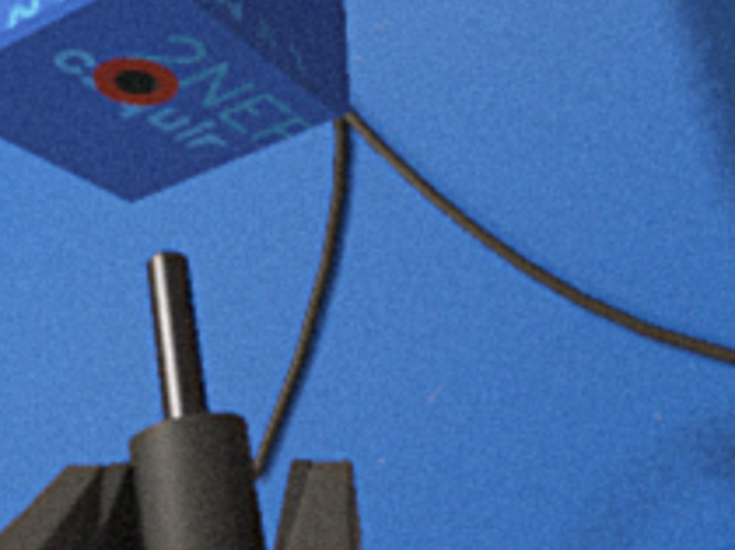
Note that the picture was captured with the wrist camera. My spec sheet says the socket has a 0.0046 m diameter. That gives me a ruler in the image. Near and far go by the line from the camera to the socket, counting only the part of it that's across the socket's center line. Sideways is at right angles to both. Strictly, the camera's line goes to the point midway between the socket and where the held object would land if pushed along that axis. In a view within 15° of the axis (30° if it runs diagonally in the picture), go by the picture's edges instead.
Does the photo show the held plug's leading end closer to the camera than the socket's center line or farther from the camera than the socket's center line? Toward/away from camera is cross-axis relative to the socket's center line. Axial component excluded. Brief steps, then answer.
Tip at (166,257), socket at (136,82)
Gap along the axis ≈ 22.8 mm
Pushed straight in, it lands at (178,72)
Its miss has a component of 14.7 px closer to the camera
Scale that way ≈ 5.43 px/mm
Offset = 14.7 / 5.43 = 2.7 mm
=> Closer

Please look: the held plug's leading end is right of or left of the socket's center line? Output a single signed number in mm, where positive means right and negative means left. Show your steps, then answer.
Tip at (166,257), socket at (136,82)
Gap along the axis ≈ 22.8 mm
Pushed straight in, it lands at (178,72)
Its miss has a component of 41.2 px right
Scale that way ≈ 9.65 px/mm
Offset = 41.2 / 9.65 = 4.3 mm
=> 4.3

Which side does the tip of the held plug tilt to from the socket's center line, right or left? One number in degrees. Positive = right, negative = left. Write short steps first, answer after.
Tip at (166,257)
20 mm back along its center line: (191,455)
If it were straight, that would be at (154,462)
The difference has a component of 36.7 px right
At about 12.1 px/mm, that's 36.7 / 12.1 = 3.0 mm
Its back end leans asin(3.0 / 20) = 9° that way, so its tip points left
=> -9

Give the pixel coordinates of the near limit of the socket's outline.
(137,69)

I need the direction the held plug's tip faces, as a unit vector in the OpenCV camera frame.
[-0.28, -0.84, 0.47]

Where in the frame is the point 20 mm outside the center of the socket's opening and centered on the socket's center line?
(122,242)

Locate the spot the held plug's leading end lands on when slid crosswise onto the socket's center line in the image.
(119,267)
